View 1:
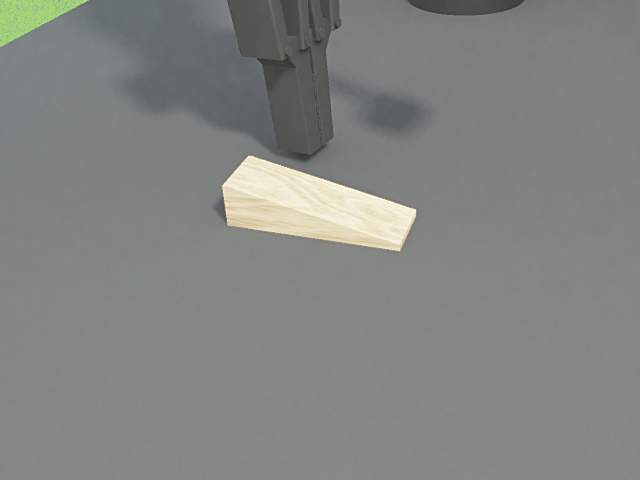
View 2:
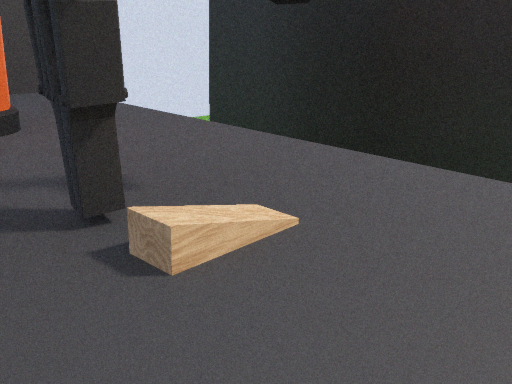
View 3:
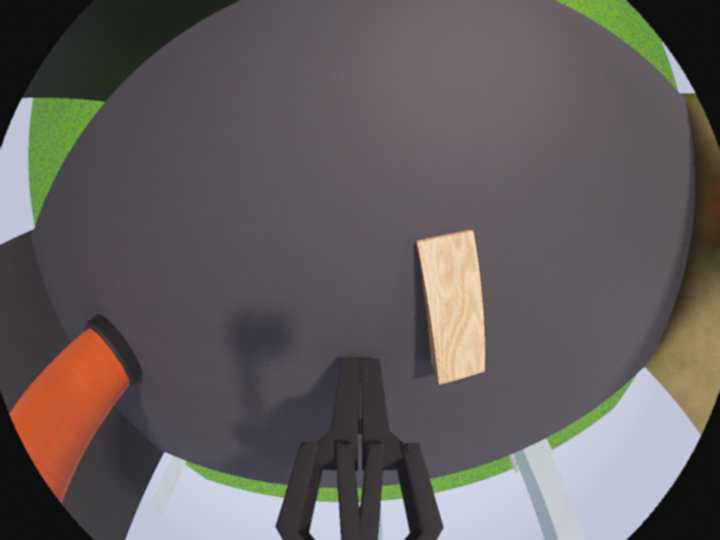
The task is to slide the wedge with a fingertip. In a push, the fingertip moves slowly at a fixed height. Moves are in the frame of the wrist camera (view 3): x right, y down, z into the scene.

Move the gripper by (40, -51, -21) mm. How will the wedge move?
It slides, and turns clockwise by about 30° (seen from above).

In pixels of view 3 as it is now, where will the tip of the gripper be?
(442, 286)
